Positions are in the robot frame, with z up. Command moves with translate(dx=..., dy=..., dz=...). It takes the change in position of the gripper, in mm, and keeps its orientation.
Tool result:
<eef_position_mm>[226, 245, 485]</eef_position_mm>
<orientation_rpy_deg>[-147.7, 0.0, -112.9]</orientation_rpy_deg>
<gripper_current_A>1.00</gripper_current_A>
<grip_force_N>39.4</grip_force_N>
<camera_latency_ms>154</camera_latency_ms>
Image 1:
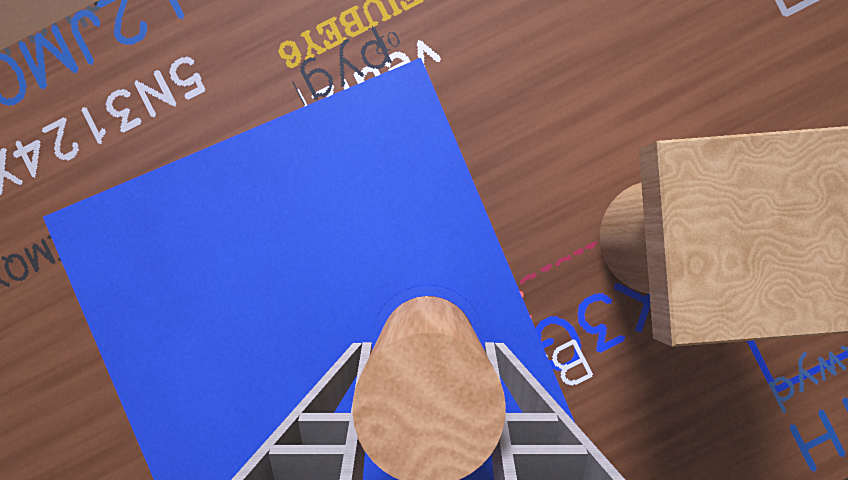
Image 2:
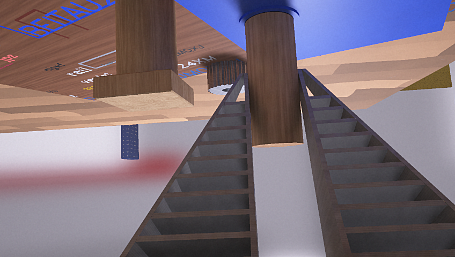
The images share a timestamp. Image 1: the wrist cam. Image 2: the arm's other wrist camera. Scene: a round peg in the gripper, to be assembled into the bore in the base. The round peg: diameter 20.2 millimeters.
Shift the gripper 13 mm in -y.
translate(dx=0, dy=-13, dz=0)
